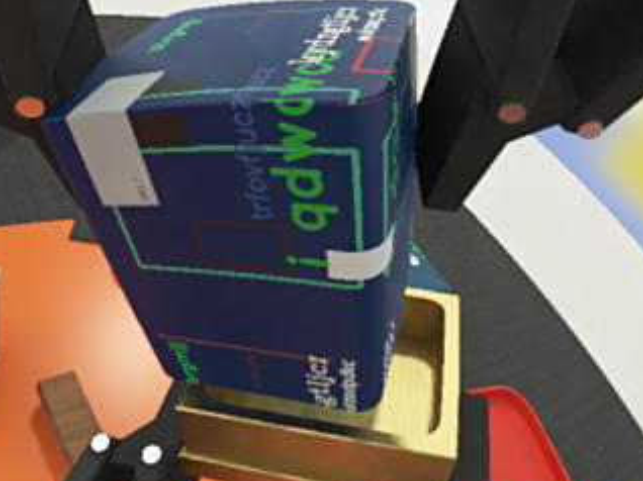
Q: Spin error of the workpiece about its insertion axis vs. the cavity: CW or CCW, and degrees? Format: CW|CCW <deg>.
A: CW 3
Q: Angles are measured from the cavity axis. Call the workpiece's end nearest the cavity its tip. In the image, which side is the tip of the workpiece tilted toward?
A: Right
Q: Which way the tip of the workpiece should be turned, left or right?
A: It should be turned to the left.
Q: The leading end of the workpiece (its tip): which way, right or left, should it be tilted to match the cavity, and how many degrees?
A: Left, 5°
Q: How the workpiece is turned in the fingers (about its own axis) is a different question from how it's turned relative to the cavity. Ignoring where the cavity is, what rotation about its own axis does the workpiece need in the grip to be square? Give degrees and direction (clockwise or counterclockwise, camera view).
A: 18° counterclockwise
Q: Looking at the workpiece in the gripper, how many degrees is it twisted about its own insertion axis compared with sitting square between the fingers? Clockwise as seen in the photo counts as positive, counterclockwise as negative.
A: 18°
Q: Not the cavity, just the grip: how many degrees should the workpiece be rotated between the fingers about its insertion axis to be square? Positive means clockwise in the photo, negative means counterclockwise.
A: -18°
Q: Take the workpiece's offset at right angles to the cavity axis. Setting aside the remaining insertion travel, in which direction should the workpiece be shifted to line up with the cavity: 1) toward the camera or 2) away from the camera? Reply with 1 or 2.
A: 1
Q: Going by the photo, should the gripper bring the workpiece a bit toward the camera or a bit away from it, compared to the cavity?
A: A bit toward the camera, 4 mm.
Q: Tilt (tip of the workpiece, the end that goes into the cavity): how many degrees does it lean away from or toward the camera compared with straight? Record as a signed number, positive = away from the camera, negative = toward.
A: 12°
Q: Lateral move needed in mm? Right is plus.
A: 12 mm
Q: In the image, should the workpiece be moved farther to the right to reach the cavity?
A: Yes
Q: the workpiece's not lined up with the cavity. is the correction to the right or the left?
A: to the right
